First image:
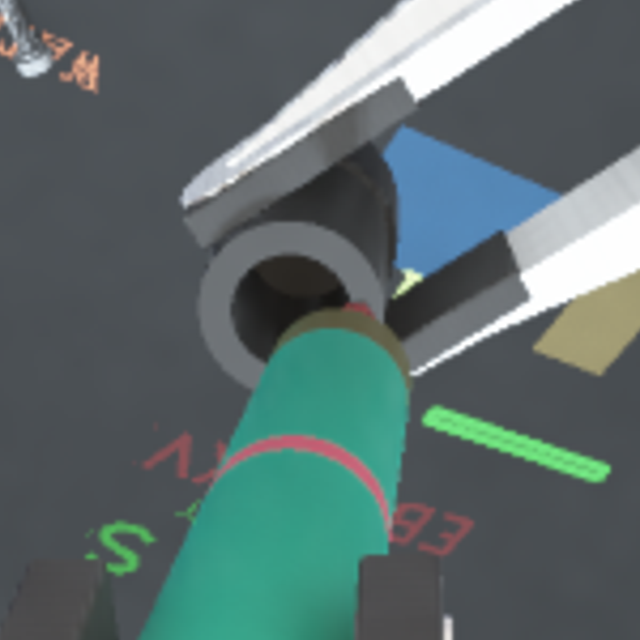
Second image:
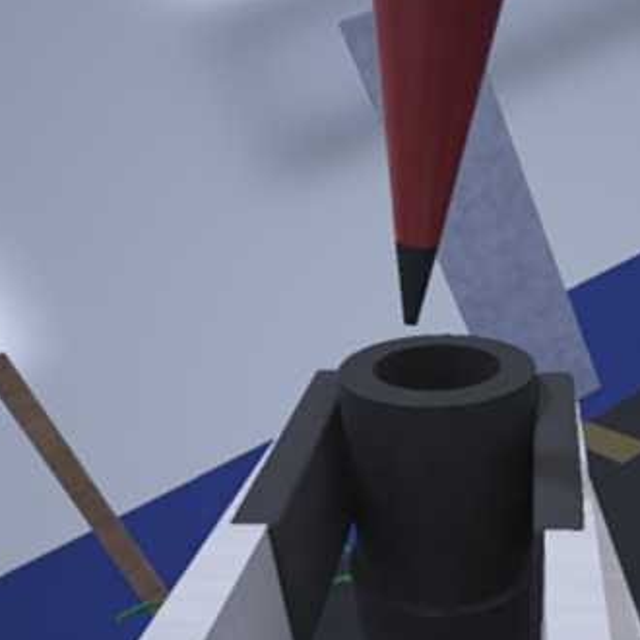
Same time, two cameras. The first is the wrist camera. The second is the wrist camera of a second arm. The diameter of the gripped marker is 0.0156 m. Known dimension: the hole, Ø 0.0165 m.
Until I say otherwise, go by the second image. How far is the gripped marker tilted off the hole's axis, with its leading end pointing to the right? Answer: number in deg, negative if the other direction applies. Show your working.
Leading end at [410, 323]
20 mm back along its center line: [426, 128]
If it were straight, that would be at [397, 124]
The difference has a component of 28.6 px to the right
At about 10.43 px/mm, that's 28.6 / 10.43 = 2.7 mm
Its tail end leans asin(2.7 / 20) = 8° that way, so its leading end points to the left
=> -8

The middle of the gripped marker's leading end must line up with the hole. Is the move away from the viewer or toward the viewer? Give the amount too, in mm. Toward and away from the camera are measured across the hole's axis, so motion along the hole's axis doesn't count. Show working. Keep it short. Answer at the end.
The second image: leading end at [410, 323], hole at [437, 365]
The first image: leading end at [361, 306], hole at [291, 313]
Let g be the gap along the axis, d the offset away from the second image's camera, and s the offset to the right in the second image
s ≈ -2.9 mm
In the second image it looks 4.7 mm out along the axis: 0.93 g + 0.36 d + 0.01 s = 4.7
In the first image it looks 8.7 mm across the axis (right is positive): -0.62 d - 0.79 s = 8.7
Solving: g = 9.1 mm, d = -10.3 mm
=> Away, 10.3 mm

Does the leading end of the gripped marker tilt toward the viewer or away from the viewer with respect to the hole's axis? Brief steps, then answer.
If it were straight, the gripped marker would be seen about 72° from end-on
It's seen about 68° from end-on
Its tail end leans 72 - 68 = 4° toward the viewer, so its leading end points away from the viewer
=> Away

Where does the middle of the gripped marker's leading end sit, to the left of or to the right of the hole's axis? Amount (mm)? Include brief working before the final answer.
Leading end at [410, 323], hole at [437, 365]
Gap along the axis ≈ 9.1 mm
Pushed straight in, it lands at [415, 399]
Its miss has a component of 23.9 px to the left
Scale that way ≈ 8.25 px/mm
Offset = 23.9 / 8.25 = 2.9 mm
=> Left, 2.9 mm
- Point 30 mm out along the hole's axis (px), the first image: [275, 406]
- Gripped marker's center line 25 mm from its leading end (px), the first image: [347, 353]
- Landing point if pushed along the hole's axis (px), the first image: [363, 280]

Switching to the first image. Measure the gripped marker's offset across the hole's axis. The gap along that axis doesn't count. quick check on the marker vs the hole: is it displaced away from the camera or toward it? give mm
toward the camera, 5.9 mm

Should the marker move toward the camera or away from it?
away
